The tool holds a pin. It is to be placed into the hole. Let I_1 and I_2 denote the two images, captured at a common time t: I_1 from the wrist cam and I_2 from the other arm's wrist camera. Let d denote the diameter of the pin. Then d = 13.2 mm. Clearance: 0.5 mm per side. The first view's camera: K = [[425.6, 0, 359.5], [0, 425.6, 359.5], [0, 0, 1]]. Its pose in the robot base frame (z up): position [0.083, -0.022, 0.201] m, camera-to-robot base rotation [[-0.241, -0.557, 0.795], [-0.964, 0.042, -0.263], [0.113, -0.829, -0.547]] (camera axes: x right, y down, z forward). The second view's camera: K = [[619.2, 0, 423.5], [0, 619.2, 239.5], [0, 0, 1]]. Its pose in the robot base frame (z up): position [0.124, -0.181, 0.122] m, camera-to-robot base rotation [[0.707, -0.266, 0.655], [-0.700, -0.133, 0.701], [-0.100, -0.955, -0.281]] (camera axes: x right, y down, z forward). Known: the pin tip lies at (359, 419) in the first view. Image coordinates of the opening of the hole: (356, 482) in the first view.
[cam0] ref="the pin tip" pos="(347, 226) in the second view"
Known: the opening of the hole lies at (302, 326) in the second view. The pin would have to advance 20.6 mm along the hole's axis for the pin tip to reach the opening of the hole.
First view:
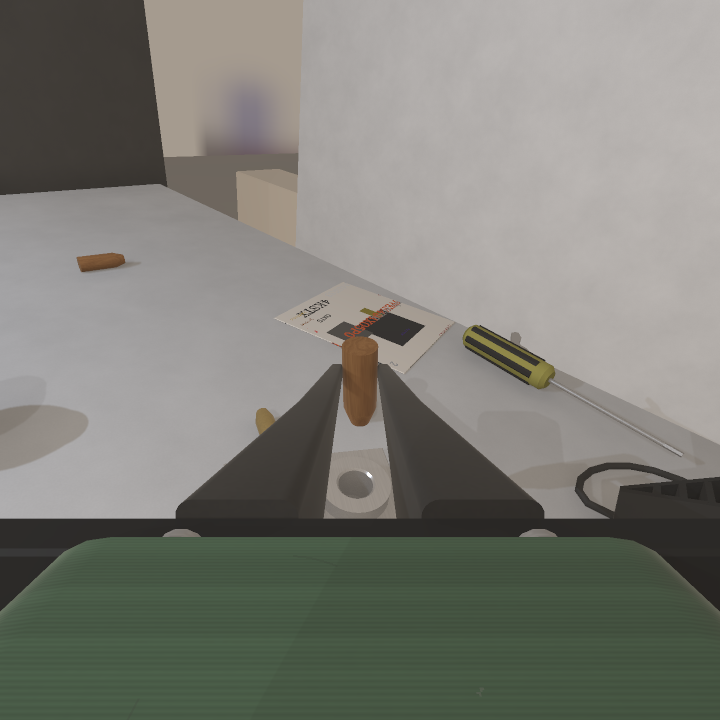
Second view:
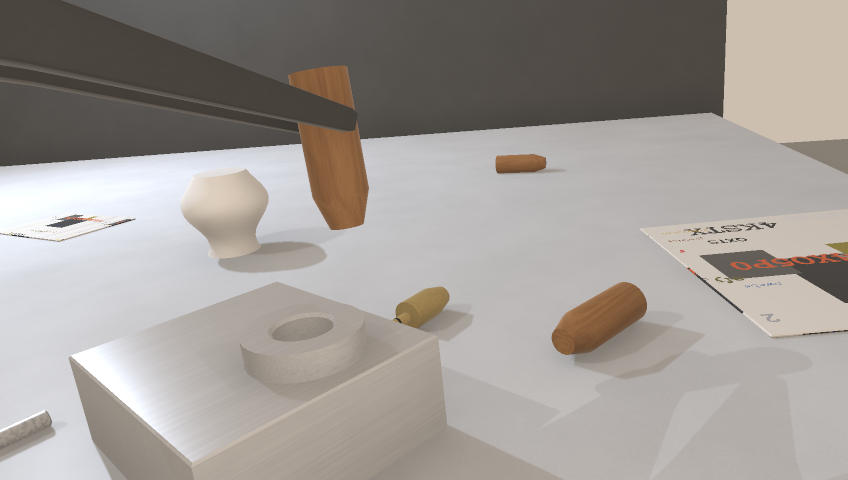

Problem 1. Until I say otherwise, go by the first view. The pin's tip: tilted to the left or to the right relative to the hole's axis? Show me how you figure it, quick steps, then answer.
Tip at (359, 419)
30 mm back along its center line: (359, 358)
If it were straight, that would be at (369, 358)
The difference has a component of 9.2 px to the left
At about 2.73 px/mm, that's 9.2 / 2.73 = 3.4 mm
Its back end leans asin(3.4 / 30) = 7° that way, so its tip points to the right
=> right

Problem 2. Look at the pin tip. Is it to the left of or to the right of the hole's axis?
left

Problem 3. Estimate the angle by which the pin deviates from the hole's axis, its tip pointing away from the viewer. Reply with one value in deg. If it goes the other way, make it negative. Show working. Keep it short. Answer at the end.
If it were straight, the pin would be seen about 49° from end-on
It's seen about 48° from end-on
Its back end leans 49 - 48 = 1° toward the viewer, so its tip points away from the viewer
=> 1

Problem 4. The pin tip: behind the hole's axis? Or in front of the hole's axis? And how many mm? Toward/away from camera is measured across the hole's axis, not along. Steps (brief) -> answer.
The first view: tip at (359, 419), hole at (356, 482)
The second view: tip at (347, 226), hole at (302, 326)
Let g be the gap along the axis, d the offset away from the first view's camera, and s the offset to the right in the first view
s ≈ -2.3 mm
In the first view it looks 24.4 mm out along the axis: 0.65 g + 0.76 d + 0.01 s = 24.4
In the second view it looks 20.8 mm out along the axis: 0.92 g + 0.07 d - 0.38 s = 20.8
Solving: g = 20.6 mm, d = 14.6 mm
=> behind, 14.6 mm

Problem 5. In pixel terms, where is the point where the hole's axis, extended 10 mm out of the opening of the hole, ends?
(358, 465)

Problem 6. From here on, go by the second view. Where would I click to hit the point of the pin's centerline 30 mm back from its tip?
(322, 95)

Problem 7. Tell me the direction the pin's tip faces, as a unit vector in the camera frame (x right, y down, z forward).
[0.16, 0.97, 0.19]

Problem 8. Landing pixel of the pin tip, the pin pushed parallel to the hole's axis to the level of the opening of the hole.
(358, 307)

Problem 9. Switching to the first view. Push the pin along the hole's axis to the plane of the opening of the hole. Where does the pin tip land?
(354, 455)

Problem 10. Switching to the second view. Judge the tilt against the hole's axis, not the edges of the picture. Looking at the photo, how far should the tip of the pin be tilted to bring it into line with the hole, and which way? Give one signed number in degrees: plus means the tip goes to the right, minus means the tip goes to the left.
-2°

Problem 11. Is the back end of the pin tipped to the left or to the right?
left
